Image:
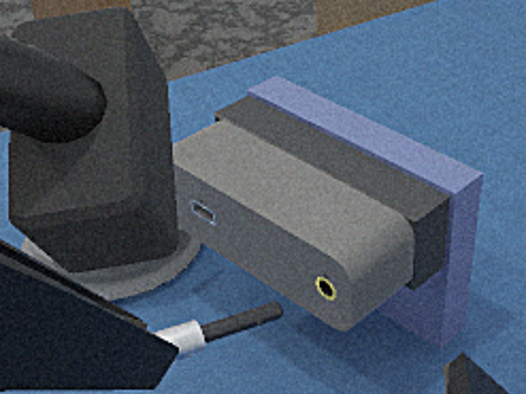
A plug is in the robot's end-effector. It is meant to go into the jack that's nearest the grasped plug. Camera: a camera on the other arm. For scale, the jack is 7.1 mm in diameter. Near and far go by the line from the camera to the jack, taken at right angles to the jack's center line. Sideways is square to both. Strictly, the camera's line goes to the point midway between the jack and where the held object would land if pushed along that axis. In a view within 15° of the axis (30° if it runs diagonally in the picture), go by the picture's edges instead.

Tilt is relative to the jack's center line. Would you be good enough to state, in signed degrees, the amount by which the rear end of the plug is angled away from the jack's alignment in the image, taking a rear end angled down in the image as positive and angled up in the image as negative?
-17°
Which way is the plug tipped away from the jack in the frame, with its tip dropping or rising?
dropping
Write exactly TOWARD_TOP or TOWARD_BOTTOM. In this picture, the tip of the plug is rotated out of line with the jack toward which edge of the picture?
TOWARD_BOTTOM
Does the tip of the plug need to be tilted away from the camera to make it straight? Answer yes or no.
yes
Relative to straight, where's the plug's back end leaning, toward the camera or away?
It's leaning away from the camera.
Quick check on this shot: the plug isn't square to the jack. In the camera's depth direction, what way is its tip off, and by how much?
Toward the camera, 6°
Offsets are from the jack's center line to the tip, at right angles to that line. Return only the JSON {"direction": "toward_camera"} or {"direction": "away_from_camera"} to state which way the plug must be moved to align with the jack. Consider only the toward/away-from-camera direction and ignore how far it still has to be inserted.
{"direction": "away_from_camera"}
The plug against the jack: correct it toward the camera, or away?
away
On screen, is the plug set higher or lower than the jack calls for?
higher
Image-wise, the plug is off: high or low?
High
